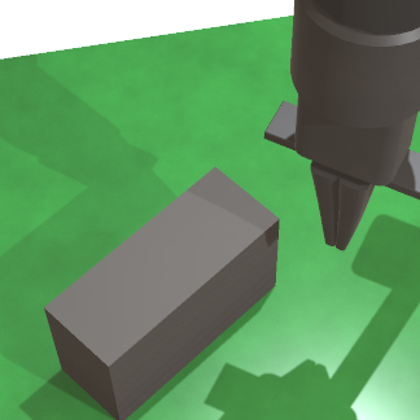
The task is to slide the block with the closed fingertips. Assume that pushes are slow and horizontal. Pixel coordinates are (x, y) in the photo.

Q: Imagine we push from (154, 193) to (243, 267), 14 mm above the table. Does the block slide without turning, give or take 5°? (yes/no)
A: no

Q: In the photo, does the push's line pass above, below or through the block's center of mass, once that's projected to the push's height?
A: Above it

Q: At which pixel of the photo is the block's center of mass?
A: (167, 295)

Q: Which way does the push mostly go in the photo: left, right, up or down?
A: right
